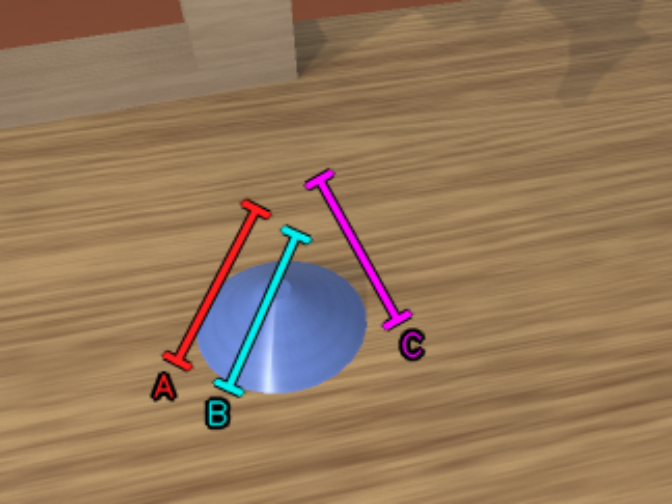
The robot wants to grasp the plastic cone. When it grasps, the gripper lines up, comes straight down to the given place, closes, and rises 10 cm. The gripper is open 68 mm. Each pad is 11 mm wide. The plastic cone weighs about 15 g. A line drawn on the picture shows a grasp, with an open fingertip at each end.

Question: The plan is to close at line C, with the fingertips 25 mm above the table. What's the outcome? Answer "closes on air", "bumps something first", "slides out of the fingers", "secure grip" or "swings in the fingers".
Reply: closes on air
